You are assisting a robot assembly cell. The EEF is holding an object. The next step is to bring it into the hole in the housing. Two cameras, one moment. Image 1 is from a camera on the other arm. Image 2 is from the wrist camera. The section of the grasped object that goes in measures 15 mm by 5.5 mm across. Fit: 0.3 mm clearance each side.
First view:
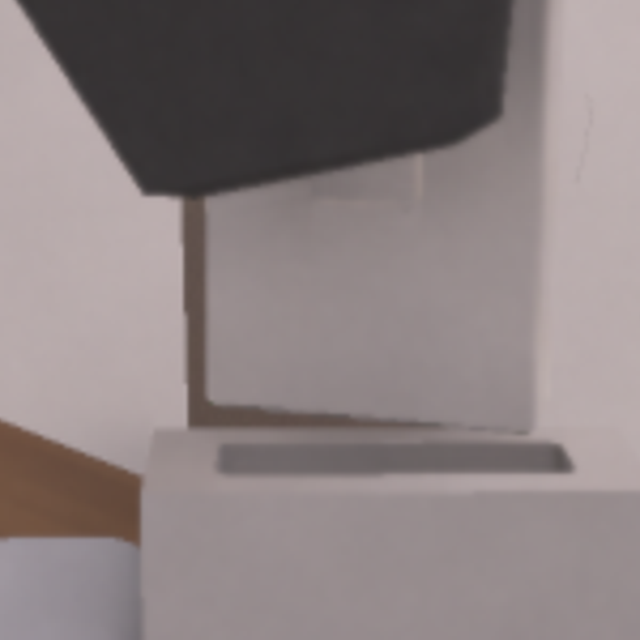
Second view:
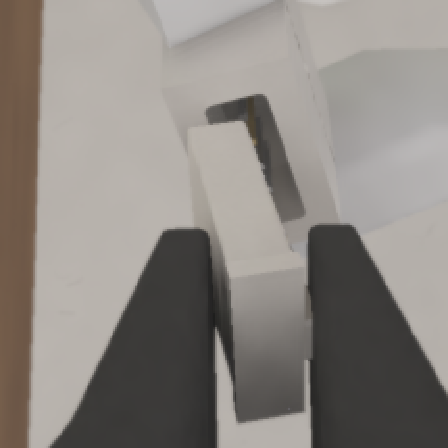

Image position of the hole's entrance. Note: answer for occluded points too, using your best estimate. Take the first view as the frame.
(393, 458)

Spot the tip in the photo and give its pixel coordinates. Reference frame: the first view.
(379, 400)

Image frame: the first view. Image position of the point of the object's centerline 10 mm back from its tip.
(382, 190)

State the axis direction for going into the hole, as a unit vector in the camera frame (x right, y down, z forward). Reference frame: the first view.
[0.00, 0.99, 0.13]

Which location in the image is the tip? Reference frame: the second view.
(219, 188)

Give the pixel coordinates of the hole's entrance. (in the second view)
(257, 164)

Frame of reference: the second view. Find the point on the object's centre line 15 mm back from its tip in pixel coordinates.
(250, 288)

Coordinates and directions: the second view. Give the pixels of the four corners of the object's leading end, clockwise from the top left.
(185, 126), (244, 118), (250, 246), (195, 254)

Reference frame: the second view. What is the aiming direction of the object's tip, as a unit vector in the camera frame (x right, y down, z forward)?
[-0.23, -0.66, 0.72]

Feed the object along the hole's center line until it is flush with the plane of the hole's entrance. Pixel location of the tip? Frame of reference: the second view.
(219, 177)

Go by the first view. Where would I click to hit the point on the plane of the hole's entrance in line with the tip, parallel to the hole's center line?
(379, 438)

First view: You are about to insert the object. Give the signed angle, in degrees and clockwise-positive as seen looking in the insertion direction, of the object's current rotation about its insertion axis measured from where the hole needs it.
+14°

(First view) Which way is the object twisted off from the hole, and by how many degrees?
Clockwise, 14°

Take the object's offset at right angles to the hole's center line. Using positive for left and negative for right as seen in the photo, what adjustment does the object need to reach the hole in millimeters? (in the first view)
-1 mm

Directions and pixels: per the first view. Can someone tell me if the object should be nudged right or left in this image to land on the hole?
It should be nudged right.

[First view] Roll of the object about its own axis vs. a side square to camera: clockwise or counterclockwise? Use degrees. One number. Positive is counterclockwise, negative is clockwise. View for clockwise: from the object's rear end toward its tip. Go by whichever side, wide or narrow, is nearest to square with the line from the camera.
-11

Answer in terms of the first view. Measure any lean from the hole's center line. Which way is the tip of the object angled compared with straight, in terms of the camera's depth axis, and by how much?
Away from the camera, 10°

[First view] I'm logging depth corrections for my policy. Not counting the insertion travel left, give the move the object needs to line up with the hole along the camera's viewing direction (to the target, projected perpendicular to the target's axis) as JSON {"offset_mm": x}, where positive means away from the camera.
{"offset_mm": -4}

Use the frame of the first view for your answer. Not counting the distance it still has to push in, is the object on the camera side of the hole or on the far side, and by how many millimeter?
On the far side, 4 mm.

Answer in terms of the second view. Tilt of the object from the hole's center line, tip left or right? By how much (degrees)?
10° left
